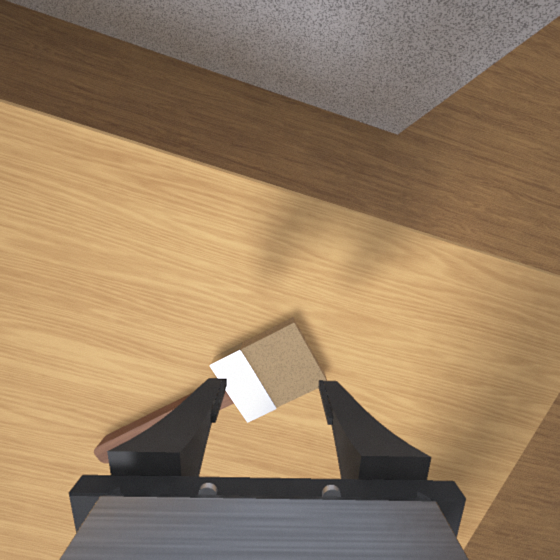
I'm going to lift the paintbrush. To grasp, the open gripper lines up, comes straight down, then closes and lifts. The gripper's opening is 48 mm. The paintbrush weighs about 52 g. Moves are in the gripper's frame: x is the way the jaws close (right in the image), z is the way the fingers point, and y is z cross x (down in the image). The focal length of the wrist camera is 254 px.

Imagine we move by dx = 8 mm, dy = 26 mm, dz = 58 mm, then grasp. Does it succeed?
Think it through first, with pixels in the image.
Open fingertips: (252, 366) and (314, 367)
Their height above the table: 7 mm
Way in: a finger hits the paintbrush at (251, 371).
Answer: No.
